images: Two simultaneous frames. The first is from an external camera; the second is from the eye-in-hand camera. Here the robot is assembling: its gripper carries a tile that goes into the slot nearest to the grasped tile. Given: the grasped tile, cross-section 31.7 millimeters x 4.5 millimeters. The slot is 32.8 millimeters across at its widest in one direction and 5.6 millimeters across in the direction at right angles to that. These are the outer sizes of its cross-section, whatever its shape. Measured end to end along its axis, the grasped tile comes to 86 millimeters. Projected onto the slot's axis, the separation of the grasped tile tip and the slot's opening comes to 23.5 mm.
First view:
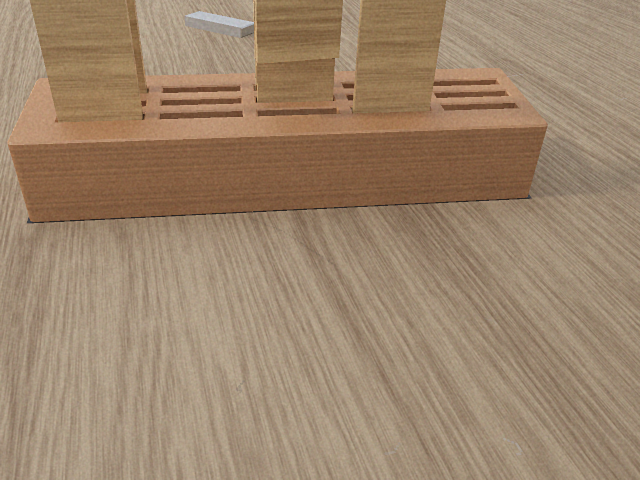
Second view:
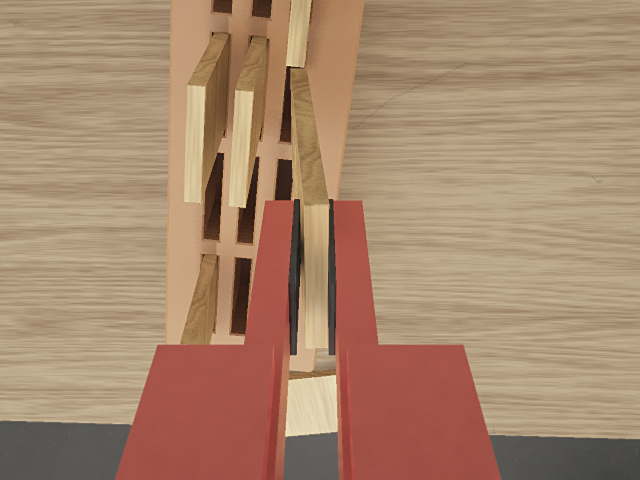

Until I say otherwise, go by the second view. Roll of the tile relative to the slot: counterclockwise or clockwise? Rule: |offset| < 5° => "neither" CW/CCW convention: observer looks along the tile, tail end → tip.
counterclockwise

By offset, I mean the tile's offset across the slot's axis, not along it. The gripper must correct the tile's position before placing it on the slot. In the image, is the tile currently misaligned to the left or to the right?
To the right

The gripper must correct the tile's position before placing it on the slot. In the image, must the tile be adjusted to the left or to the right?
To the left

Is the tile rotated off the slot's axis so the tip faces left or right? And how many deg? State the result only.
left, 3.6°

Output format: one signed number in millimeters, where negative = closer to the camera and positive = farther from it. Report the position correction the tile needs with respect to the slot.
-1

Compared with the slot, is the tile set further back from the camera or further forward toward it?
Further back

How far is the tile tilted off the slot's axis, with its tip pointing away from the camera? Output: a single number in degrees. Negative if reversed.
-0.1

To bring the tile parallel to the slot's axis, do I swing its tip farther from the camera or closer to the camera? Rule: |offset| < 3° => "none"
none
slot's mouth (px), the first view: (298, 111)
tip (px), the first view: (297, 58)
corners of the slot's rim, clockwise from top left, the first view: (257, 109), (336, 106), (338, 113), (258, 115)
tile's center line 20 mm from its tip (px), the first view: (298, 6)
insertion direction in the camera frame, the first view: [-0.04, 0.79, 0.62]
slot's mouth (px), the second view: (292, 94)
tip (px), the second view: (299, 122)
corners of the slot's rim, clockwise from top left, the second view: (288, 41), (307, 43), (296, 143), (279, 142)
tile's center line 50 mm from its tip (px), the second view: (307, 197)
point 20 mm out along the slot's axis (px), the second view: (290, 115)
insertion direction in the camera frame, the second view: [0.00, -0.47, 0.88]
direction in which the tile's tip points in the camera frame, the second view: [-0.06, -0.48, 0.87]
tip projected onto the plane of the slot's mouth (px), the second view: (300, 97)
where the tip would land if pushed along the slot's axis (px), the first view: (296, 114)

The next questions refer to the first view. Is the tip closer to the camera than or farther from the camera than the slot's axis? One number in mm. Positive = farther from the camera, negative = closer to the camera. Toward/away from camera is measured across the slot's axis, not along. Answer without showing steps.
-3

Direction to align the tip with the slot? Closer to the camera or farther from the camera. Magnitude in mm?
farther, 3 mm
